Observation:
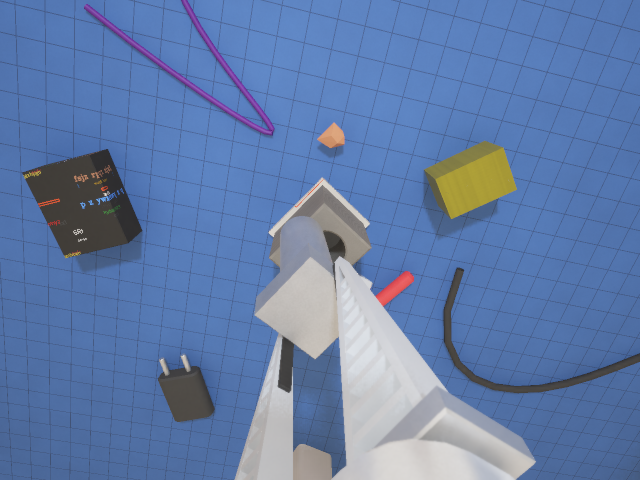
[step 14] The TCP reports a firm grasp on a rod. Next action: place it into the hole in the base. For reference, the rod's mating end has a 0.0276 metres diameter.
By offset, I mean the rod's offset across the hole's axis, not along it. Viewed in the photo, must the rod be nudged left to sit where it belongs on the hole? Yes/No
No
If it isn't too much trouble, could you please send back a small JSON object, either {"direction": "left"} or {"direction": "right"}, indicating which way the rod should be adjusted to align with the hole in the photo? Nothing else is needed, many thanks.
{"direction": "right"}
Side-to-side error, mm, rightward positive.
-14.1 mm
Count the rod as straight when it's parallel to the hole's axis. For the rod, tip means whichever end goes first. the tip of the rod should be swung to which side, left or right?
right
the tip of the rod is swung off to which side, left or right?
left
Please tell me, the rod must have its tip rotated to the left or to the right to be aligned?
To the right.
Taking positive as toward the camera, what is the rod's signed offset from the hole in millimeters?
+11.6 mm
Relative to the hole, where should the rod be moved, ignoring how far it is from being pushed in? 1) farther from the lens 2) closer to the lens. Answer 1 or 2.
1
